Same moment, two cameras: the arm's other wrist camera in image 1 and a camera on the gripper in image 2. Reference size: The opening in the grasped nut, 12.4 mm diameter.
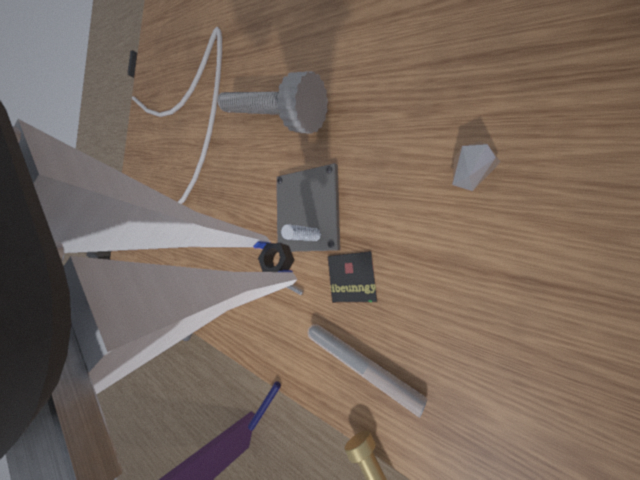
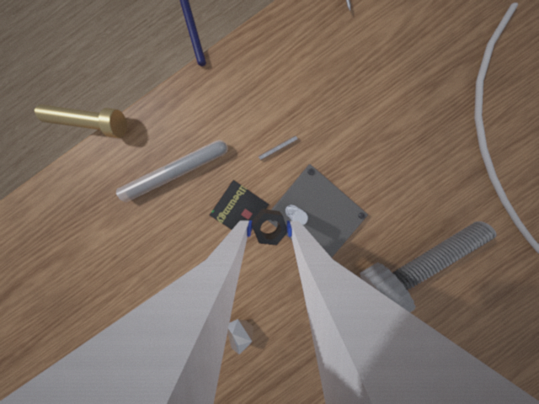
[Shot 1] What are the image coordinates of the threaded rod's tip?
(286, 231)
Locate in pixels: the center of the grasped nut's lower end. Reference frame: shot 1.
(281, 260)
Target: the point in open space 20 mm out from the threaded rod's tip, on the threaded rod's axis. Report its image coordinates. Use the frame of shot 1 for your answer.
(269, 230)
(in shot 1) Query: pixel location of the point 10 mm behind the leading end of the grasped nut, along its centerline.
(271, 258)
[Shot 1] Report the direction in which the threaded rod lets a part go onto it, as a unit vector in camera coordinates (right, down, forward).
[0.51, 0.03, 0.86]
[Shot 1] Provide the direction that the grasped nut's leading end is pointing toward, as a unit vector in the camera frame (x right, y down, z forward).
[0.47, 0.19, 0.86]
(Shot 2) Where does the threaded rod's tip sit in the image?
(300, 218)
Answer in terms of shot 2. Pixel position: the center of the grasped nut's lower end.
(268, 224)
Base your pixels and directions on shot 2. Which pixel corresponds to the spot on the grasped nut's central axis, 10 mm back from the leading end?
(270, 229)
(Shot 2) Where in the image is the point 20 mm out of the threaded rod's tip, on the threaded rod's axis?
(306, 223)
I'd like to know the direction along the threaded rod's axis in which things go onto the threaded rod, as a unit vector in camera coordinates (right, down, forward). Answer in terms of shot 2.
[-0.07, -0.10, 0.99]
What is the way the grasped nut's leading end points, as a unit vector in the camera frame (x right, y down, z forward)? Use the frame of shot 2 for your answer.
[-0.16, -0.23, 0.96]
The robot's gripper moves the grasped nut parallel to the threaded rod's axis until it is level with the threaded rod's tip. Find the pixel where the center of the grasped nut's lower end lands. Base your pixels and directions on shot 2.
(266, 217)
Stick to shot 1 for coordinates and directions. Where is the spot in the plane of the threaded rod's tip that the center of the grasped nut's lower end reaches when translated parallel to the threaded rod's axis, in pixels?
(304, 258)
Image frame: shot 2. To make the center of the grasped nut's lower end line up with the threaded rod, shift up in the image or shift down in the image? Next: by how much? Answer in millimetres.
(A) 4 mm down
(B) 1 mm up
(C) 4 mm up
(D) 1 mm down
D
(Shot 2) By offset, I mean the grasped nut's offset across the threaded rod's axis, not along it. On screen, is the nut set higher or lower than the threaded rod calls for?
higher
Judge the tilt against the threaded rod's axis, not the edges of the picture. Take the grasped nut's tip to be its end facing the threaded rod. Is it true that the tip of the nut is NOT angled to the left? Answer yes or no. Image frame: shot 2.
no
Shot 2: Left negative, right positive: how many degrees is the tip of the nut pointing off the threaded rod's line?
-5.3°
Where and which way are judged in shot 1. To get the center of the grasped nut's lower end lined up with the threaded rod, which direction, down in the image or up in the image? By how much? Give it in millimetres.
Up, 20 mm
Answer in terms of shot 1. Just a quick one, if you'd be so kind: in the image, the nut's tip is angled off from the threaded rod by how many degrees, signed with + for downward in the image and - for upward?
+9.3°
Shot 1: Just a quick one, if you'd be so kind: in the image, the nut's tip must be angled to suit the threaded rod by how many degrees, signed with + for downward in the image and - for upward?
-9.3°
